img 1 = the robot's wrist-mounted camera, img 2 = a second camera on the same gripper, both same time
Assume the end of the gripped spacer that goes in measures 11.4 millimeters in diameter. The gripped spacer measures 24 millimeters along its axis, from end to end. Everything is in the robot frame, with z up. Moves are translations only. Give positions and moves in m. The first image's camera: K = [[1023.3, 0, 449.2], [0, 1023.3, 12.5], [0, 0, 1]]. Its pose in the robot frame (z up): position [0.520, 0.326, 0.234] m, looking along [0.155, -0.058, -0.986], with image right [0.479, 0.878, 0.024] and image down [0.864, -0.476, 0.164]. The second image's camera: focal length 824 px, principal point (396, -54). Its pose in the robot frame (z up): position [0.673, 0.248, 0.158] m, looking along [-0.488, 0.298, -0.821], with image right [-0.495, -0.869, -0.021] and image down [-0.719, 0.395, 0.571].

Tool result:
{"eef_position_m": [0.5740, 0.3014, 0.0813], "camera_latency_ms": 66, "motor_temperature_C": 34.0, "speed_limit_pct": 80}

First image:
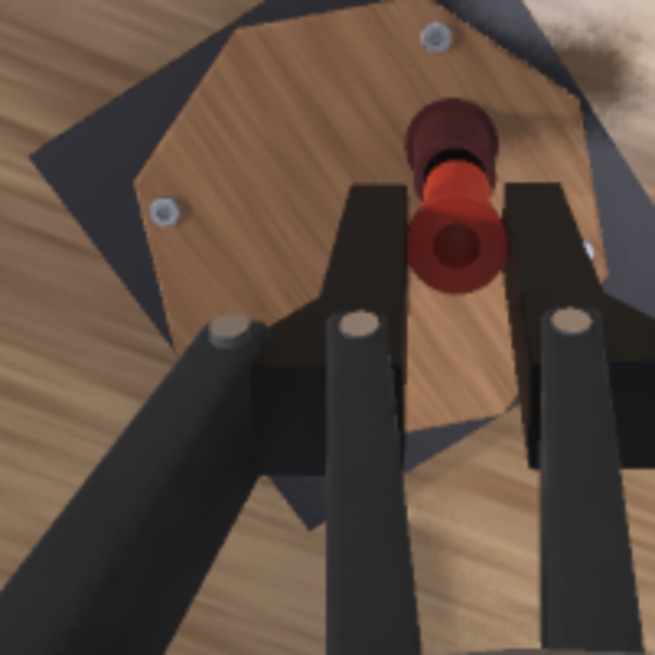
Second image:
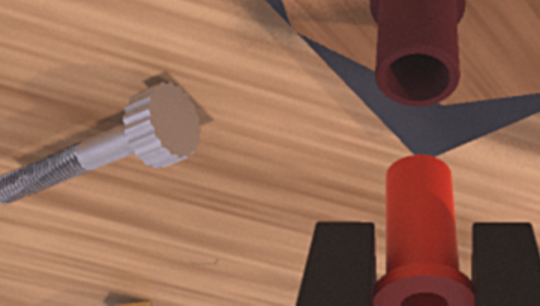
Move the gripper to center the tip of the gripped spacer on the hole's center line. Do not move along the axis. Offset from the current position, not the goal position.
[0.0037, -0.0019, 0.0000]
